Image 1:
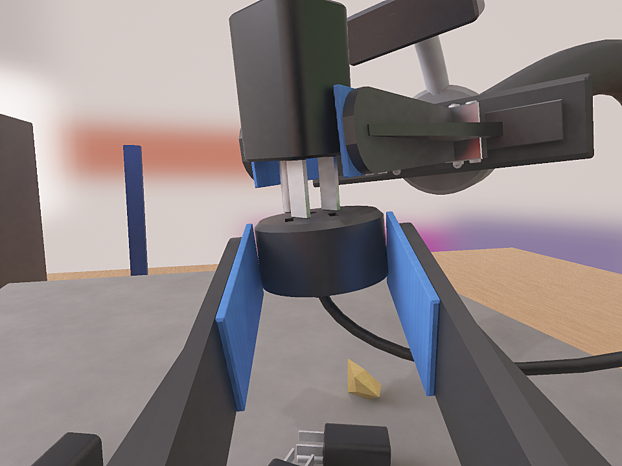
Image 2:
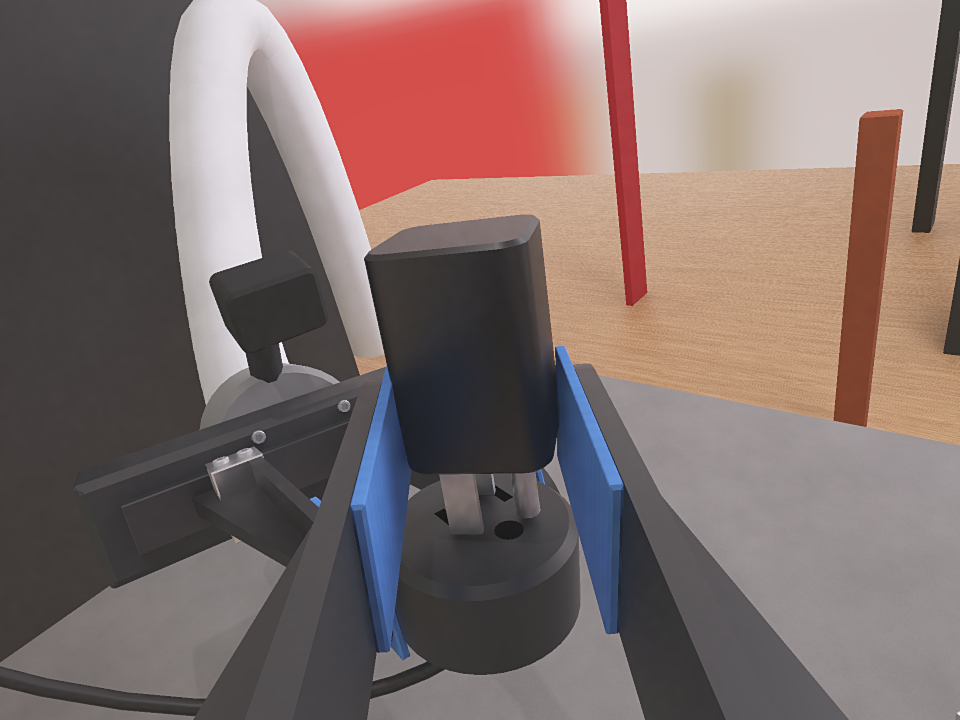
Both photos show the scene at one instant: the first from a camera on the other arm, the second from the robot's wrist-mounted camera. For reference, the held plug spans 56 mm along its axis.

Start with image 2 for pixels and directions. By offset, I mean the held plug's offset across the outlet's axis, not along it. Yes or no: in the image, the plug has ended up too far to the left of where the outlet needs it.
No
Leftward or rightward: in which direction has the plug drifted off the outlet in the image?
Rightward
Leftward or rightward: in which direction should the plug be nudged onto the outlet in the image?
Leftward
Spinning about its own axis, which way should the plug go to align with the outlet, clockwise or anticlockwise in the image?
It should go clockwise.
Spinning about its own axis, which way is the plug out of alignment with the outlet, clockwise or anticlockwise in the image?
It's out anticlockwise.
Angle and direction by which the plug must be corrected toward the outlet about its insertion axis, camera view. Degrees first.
41° clockwise
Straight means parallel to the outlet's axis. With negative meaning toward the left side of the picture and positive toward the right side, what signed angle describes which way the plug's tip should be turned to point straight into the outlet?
-3°
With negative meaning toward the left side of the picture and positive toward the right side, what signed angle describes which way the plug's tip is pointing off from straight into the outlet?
+3°
